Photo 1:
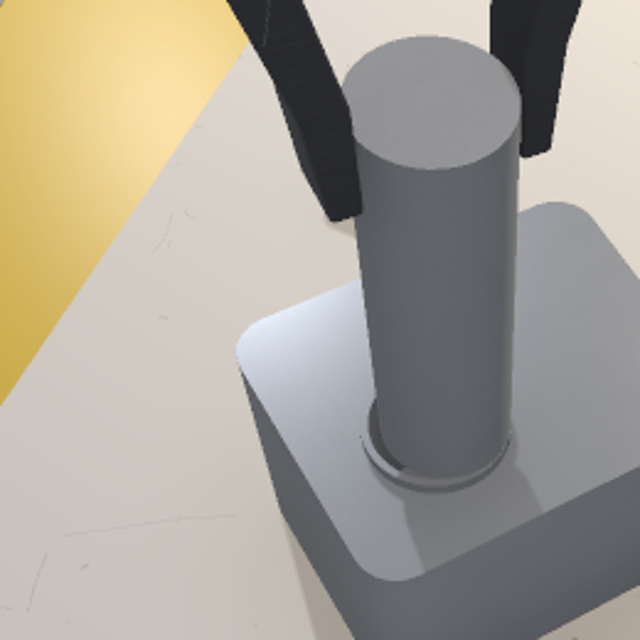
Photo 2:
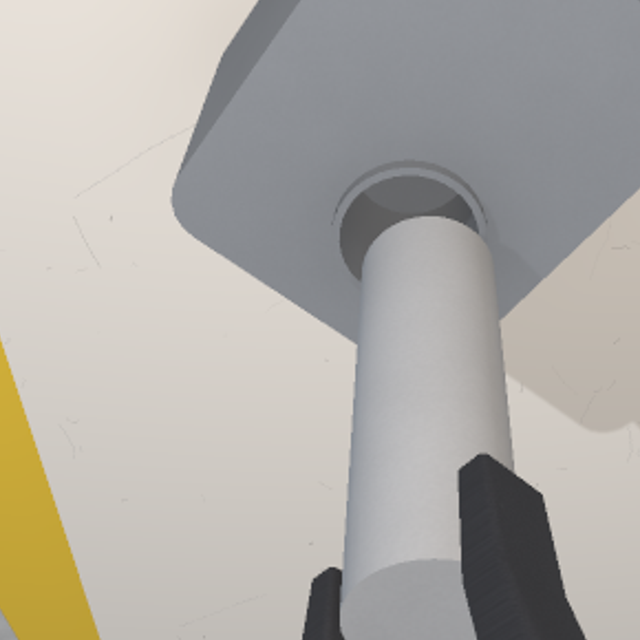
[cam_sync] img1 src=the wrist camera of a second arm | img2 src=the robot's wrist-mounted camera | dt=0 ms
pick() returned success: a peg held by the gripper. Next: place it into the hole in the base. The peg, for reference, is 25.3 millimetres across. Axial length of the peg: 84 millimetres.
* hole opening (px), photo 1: [435, 421]
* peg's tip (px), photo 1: [445, 422]
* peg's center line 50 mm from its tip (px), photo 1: [438, 257]
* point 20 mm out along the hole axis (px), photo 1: [431, 363]
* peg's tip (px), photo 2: [427, 276]
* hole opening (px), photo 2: [408, 240]
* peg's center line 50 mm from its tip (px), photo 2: [430, 450]
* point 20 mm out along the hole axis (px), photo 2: [406, 298]
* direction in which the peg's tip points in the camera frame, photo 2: [0.04, -0.71, 0.71]
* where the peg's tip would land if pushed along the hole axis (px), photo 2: [428, 256]
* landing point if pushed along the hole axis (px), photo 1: [446, 441]
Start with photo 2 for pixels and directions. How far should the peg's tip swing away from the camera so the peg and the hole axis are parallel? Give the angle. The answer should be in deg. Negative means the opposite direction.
+0.5
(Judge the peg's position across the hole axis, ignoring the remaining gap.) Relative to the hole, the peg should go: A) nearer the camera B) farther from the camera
A
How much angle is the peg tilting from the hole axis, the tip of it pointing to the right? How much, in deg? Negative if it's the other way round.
-0.8
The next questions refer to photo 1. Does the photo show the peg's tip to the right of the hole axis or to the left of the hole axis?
right
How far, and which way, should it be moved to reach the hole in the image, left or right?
1.9 mm left
